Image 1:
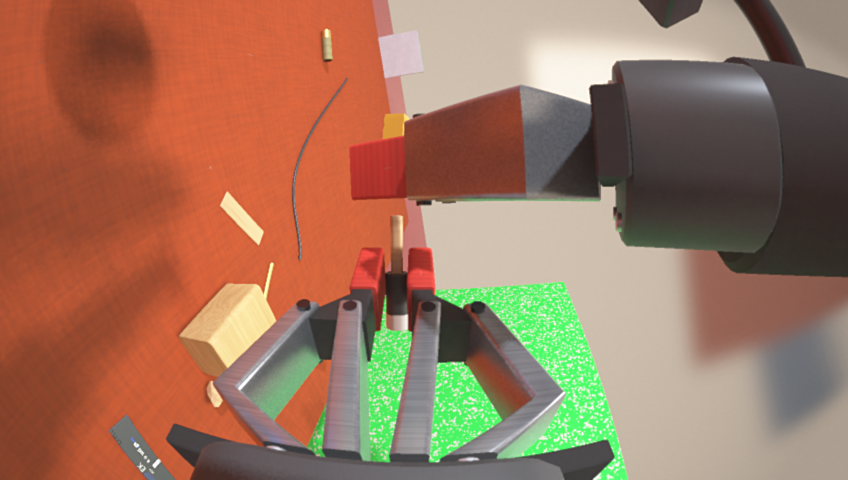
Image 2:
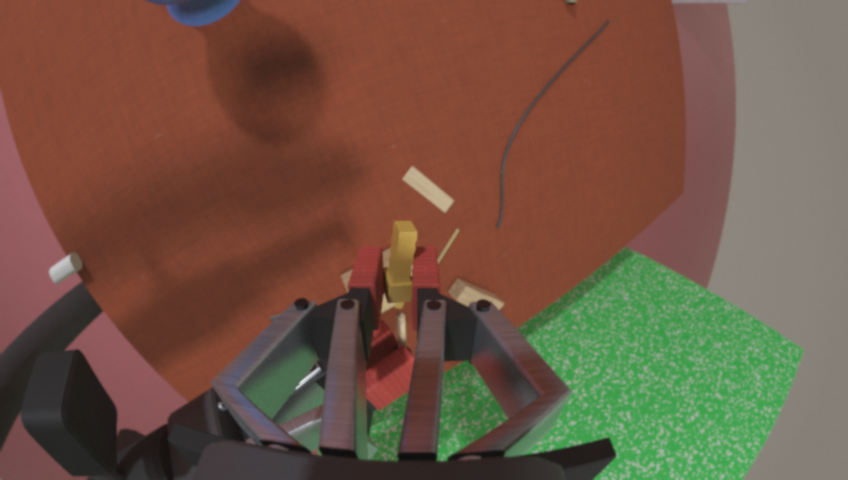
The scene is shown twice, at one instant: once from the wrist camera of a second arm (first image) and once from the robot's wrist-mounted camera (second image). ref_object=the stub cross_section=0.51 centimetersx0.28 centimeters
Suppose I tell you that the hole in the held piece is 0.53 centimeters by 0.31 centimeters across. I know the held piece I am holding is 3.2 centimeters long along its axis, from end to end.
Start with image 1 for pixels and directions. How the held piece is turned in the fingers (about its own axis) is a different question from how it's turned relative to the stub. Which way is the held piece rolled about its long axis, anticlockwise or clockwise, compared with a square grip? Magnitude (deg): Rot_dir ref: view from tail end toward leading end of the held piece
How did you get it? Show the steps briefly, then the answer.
Across its leading end, its midline runs from [376, 189] to [404, 190]
Square in the fingers, that would run from [378, 189] to [402, 189]
So it's rolled about 17° anticlockwise
So: 17° anticlockwise
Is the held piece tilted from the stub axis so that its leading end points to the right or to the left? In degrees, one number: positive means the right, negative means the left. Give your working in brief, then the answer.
Leading end at [390, 189]
30 mm back along its center line: [397, 119]
If it were straight, that would be at [390, 117]
The difference has a component of 6.8 px to the right
At about 2.41 px/mm, that's 6.8 / 2.41 = 2.8 mm
Its tail end leans asin(2.8 / 30) = 5° that way, so its leading end points to the left
So: -5
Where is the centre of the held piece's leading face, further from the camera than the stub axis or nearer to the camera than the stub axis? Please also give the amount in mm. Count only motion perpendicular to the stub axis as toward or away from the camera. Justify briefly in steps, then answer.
Image 1: leading end at [390, 189], stub at [396, 216]
Image 2: leading end at [396, 293], stub at [400, 315]
Let g be the gap along the axis, d the offset away from image 1's camera, and s the offset to the right in image 1
s ≈ -2.4 mm
In image 1 it looks 10.8 mm out along the axis: 0.99 g + 0.1 d = 10.8
In image 2 it looks -1.1 mm across the axis (right is positive): 0.84 d + 0.55 s = -1.1
Solving: g = 10.9 mm, d = 0.3 mm
So: 0.3 mm further
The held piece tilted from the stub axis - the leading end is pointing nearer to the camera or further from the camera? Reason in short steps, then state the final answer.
If it were straight, the held piece would be seen about 89° from end-on
It's seen about 96° from end-on
Its tail end leans 96 - 89 = 7° further from the camera, so its leading end points nearer to the camera
So: Nearer
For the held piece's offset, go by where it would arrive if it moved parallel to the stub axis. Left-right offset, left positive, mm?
2.4 mm
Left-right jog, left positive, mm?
-2.4 mm
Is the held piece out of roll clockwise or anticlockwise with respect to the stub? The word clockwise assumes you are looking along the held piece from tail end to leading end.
Clockwise
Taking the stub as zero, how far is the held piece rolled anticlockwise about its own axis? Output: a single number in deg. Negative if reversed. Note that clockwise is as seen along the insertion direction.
-17
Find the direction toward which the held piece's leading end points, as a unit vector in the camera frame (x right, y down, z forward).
[-0.09, 1.00, 0.04]
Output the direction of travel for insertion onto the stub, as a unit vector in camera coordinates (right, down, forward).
[0.00, 0.99, 0.17]
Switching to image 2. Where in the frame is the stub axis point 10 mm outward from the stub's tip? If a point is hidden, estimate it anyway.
[399, 297]
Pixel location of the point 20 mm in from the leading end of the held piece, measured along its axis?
[401, 253]
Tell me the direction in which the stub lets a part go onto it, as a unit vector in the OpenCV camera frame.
[0.01, 0.87, 0.49]
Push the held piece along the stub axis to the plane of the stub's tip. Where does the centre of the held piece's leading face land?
[397, 312]
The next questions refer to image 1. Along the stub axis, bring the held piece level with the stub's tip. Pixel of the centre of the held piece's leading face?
[390, 216]
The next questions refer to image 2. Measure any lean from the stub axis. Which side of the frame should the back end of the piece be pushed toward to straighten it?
Left
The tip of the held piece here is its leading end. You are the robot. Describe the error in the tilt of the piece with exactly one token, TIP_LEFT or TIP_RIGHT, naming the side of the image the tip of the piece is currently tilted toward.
TIP_LEFT
